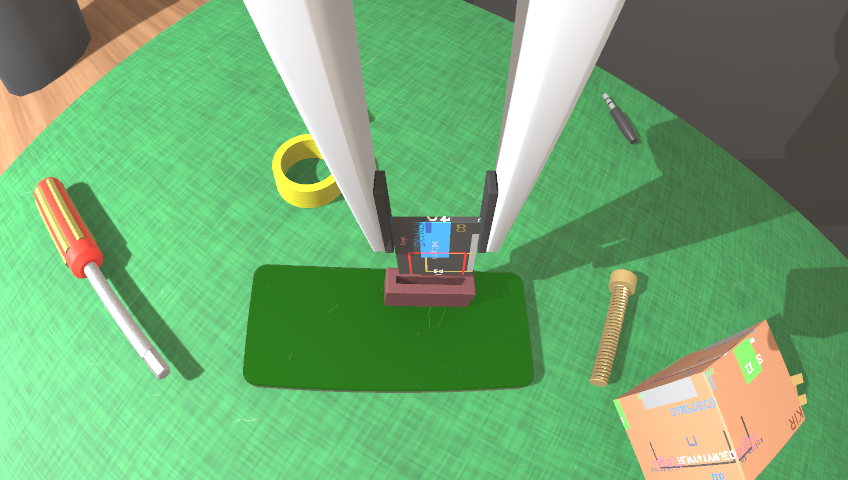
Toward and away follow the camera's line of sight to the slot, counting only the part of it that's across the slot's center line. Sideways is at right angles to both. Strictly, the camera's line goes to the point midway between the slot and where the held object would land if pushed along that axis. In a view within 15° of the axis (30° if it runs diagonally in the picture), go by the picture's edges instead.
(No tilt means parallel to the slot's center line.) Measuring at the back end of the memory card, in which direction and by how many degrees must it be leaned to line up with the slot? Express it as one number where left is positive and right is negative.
-9°

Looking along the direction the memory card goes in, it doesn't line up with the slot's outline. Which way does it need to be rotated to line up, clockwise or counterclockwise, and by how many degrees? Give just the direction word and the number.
counterclockwise 3

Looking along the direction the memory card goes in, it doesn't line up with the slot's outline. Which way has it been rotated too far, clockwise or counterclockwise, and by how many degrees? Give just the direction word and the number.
clockwise 3

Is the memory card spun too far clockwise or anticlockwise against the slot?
clockwise
